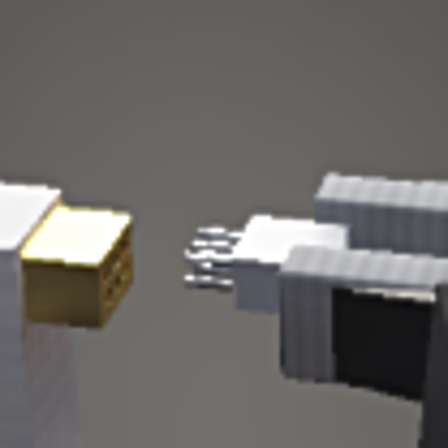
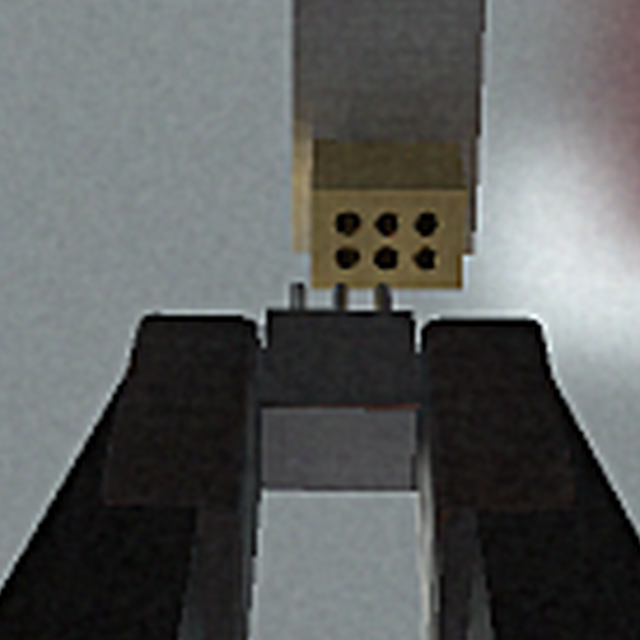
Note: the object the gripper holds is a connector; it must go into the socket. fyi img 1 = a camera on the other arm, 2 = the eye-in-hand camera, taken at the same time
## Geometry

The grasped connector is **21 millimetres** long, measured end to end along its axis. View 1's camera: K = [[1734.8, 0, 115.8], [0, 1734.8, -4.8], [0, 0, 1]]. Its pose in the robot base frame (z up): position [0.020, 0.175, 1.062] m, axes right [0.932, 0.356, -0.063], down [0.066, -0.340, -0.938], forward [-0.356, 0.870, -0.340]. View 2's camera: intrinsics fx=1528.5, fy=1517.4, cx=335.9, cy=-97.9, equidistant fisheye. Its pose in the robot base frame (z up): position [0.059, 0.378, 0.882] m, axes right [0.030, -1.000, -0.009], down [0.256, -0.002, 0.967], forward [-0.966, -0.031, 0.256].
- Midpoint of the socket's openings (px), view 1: (116, 272)
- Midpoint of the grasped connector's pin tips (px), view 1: (194, 257)
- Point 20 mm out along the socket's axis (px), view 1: (258, 288)
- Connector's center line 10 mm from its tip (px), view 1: (265, 264)
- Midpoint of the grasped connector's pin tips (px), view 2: (340, 308)
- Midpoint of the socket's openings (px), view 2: (387, 241)
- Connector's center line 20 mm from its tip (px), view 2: (338, 443)
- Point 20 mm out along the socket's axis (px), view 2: (393, 358)
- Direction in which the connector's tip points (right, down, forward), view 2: [0.01, -0.26, 0.97]
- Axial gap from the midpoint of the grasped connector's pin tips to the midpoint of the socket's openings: 9.9 mm
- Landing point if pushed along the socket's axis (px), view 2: (340, 253)
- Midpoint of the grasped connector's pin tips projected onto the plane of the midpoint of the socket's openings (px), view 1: (125, 249)

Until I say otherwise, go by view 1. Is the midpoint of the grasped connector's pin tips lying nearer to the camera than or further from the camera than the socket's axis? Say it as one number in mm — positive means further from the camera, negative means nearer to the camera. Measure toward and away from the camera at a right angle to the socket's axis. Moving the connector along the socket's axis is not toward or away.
2.9
